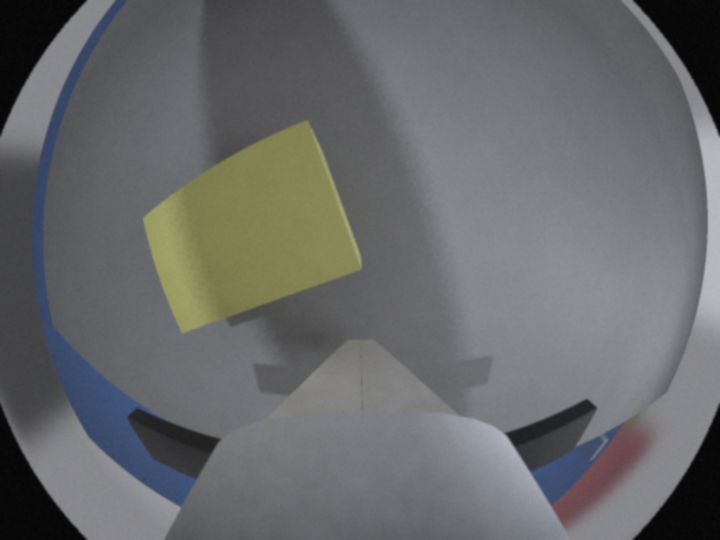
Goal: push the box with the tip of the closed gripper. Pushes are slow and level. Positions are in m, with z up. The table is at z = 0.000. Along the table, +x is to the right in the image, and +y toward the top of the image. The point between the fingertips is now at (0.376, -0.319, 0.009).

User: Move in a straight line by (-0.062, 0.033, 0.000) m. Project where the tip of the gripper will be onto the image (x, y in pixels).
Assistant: (226, 279)

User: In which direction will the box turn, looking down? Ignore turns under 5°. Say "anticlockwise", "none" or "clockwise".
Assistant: clockwise

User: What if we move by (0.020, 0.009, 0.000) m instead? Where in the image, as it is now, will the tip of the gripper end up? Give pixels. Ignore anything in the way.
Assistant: (405, 332)
